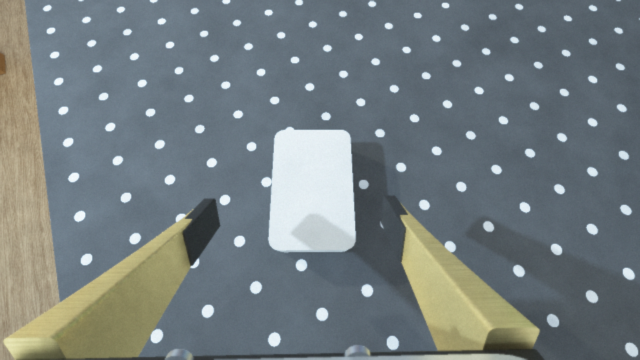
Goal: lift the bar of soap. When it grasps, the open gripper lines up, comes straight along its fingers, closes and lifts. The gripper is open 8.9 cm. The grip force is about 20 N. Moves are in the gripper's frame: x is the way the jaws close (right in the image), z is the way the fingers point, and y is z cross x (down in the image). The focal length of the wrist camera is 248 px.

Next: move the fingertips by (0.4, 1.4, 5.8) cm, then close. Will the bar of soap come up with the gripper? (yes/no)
yes
